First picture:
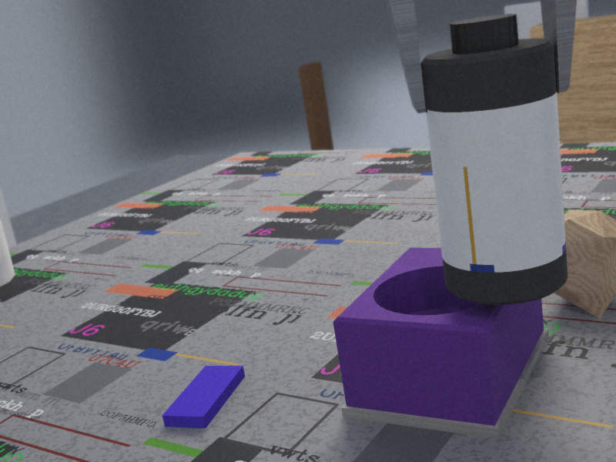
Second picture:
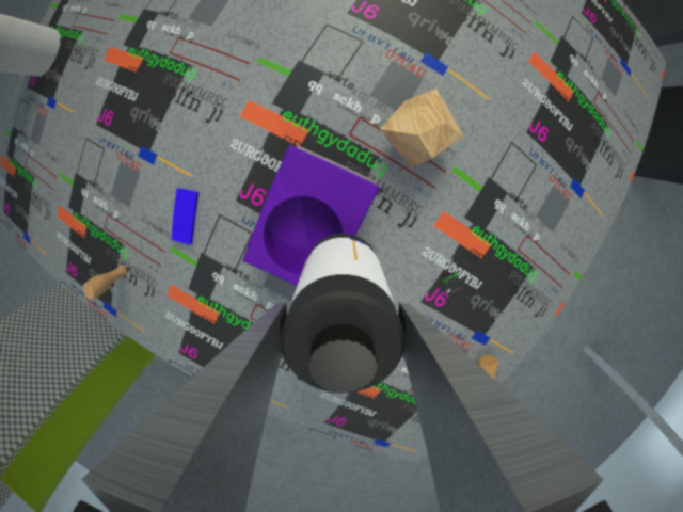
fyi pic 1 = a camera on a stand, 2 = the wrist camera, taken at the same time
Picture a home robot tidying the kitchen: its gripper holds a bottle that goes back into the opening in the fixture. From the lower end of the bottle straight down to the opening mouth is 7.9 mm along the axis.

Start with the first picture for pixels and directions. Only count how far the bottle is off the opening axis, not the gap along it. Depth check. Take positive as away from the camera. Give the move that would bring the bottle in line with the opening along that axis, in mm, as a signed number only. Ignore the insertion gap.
+18.7

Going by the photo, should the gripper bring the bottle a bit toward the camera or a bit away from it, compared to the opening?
A bit away from the camera, 18.7 mm.

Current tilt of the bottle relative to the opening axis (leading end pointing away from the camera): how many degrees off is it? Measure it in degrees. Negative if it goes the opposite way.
0.0
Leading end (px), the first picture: [505, 282]
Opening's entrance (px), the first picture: [435, 288]
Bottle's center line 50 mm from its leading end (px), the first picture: [496, 175]
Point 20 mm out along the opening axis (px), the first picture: [431, 250]
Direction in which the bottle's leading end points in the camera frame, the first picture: [0.15, 0.94, 0.29]
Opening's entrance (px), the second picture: [302, 236]
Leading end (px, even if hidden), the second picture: [342, 267]
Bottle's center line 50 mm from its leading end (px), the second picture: [342, 296]
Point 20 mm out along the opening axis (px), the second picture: [298, 243]
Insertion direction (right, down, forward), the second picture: [0.00, -0.32, 0.95]
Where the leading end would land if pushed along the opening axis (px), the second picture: [342, 264]
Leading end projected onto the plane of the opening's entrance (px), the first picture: [507, 298]
